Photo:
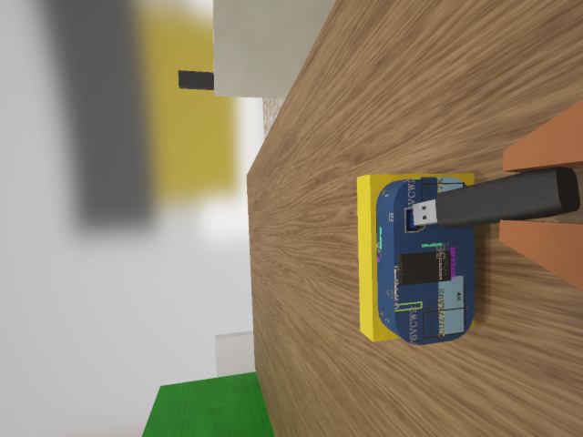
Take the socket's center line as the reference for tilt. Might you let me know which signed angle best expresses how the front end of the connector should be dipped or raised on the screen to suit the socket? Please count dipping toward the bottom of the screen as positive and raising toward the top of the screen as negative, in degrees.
-10°

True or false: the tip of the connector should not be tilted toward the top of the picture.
False

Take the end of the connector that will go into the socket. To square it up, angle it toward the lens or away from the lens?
Away from the lens

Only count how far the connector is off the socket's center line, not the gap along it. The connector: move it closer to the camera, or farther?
Closer

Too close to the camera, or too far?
Too far.

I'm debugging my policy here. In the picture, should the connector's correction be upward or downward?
Downward
